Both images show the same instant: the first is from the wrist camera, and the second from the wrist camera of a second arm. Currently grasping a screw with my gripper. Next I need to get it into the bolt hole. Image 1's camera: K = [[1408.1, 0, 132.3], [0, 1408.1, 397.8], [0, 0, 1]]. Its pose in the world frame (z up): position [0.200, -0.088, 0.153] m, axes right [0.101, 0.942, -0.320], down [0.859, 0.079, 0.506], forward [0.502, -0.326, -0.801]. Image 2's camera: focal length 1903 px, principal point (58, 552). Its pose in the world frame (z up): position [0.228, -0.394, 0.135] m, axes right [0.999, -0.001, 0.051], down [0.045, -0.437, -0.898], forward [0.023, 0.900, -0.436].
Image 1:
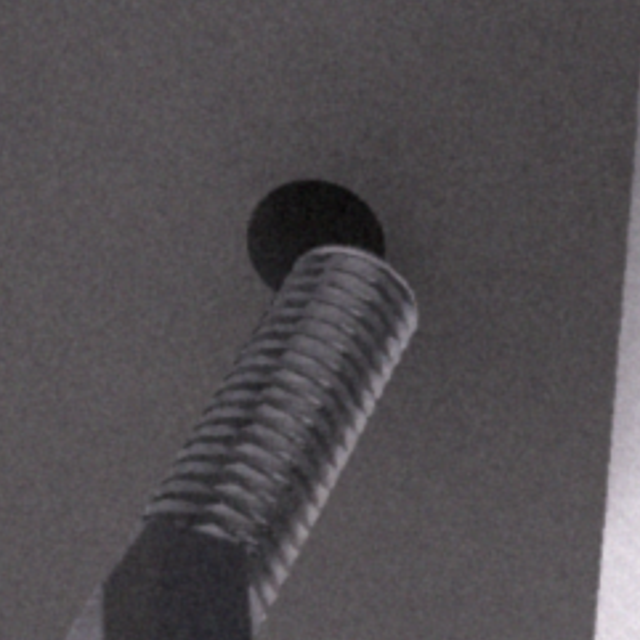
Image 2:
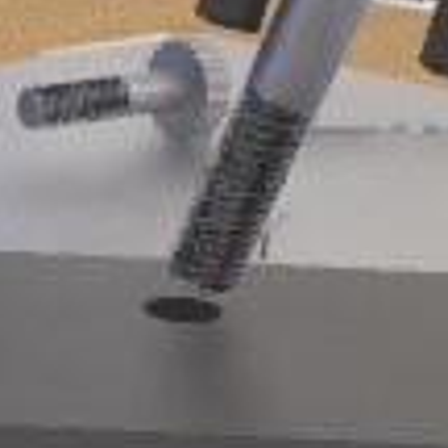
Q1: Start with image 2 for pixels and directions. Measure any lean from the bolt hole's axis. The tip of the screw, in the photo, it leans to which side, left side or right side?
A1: left

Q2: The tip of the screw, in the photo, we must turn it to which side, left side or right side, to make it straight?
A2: right

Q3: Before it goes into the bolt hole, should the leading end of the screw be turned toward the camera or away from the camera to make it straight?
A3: toward

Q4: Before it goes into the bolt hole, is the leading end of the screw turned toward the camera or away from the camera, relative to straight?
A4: away

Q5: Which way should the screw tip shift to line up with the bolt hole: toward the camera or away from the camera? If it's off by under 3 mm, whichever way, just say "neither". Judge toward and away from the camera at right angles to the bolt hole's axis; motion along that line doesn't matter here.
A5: toward

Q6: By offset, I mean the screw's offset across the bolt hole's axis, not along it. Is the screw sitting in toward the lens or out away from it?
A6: out

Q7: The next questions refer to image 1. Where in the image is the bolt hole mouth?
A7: (315, 245)

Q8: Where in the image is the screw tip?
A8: (356, 293)

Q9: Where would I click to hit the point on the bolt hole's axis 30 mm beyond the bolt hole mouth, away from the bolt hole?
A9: (223, 422)

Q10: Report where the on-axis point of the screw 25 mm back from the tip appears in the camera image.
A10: (232, 511)

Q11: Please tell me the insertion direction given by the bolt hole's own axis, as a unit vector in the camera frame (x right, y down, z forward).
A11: [0.32, -0.51, 0.80]

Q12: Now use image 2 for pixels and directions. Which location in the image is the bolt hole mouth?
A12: (182, 309)

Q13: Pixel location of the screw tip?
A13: (199, 276)

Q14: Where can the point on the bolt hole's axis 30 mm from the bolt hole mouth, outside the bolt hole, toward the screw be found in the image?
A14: (198, 113)

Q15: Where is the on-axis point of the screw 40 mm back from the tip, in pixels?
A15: (305, 44)

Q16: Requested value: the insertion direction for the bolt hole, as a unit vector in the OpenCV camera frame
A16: [-0.05, 0.90, 0.44]

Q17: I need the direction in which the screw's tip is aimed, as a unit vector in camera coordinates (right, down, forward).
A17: [-0.33, 0.74, 0.58]

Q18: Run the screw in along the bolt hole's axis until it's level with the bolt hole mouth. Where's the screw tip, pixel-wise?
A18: (197, 301)

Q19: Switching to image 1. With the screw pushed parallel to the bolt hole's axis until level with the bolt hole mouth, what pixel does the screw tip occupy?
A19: (365, 273)
